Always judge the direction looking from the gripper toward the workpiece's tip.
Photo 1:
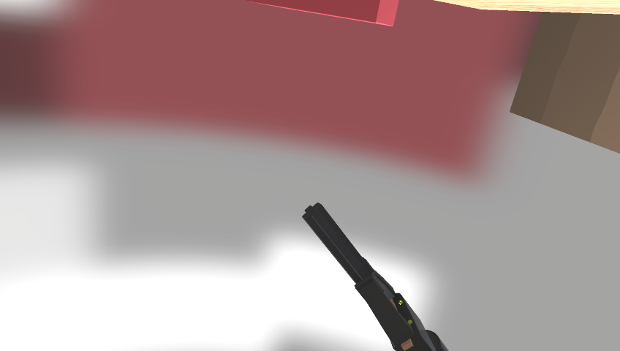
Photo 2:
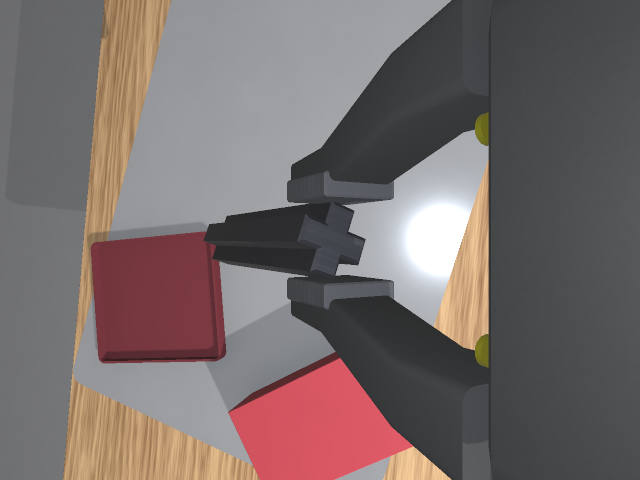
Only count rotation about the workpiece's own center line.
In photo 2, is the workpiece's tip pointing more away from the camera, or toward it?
away

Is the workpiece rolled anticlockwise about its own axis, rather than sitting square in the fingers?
no

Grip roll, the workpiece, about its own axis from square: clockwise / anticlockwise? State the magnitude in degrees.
clockwise, 19 degrees
